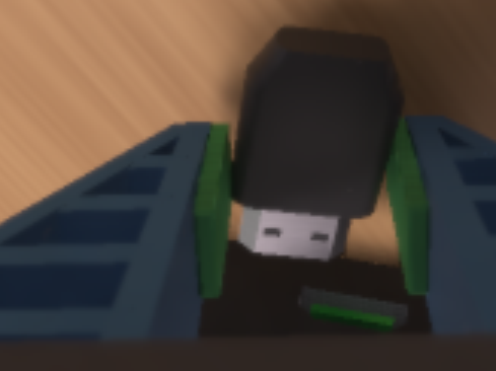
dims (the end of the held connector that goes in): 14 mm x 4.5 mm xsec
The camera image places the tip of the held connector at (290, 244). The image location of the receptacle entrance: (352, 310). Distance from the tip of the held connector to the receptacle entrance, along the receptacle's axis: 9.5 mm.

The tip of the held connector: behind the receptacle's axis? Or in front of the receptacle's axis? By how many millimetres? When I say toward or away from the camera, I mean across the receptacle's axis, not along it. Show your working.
Tip at (290, 244), receptacle at (352, 310)
Gap along the axis ≈ 9.5 mm
Pushed straight in, it lands at (288, 293)
Its miss has a component of 10.5 px away from the viewer
Scale that way ≈ 5.65 px/mm
Offset = 10.5 / 5.65 = 1.9 mm
Answer: Behind, 1.9 mm
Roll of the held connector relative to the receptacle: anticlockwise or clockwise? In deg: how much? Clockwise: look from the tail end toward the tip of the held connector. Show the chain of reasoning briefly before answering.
Across its tip, its midline runs from (238, 239) to (343, 250)
Matched to the receptacle, that would run from (239, 232) to (342, 257)
So it's rolled about 11° anticlockwise
Answer: Anticlockwise, 11°
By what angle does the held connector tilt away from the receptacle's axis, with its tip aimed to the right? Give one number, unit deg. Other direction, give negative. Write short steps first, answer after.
Tip at (290, 244)
30 mm back along its center line: (329, 63)
If it were straight, that would be at (299, 60)
The difference has a component of 29.7 px to the right
At about 8.69 px/mm, that's 29.7 / 8.69 = 3.4 mm
Its tail end leans asin(3.4 / 30) = 7° that way, so its tip points to the left
Answer: -7
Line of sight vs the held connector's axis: 45°
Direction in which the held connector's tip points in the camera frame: [-0.12, 0.81, 0.58]
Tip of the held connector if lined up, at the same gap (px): (357, 261)
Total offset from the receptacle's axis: 9.0 mm
